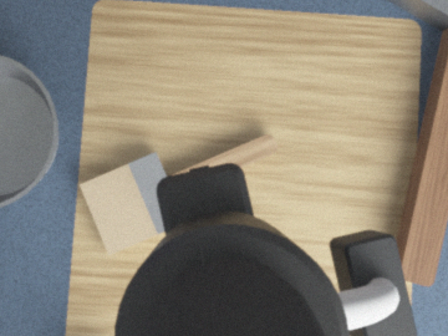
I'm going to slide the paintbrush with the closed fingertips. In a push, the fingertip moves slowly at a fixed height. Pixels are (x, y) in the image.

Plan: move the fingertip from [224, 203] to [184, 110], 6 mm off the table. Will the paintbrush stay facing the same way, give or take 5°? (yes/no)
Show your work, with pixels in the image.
In the image, it goes mostly up.
The center of mass is at [162, 190].
The push's line passes right of the center of mass.
Pushing up, right of the center of mass, turns it counterclockwise.
Answer: no
